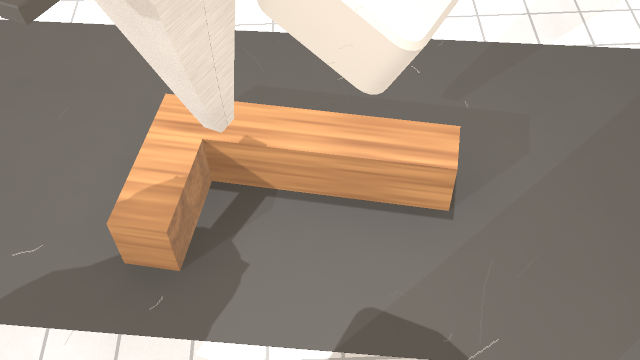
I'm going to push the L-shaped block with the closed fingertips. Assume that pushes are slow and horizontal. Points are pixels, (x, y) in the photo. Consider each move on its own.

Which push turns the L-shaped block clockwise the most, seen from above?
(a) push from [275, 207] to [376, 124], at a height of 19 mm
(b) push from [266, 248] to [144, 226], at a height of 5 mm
(b)
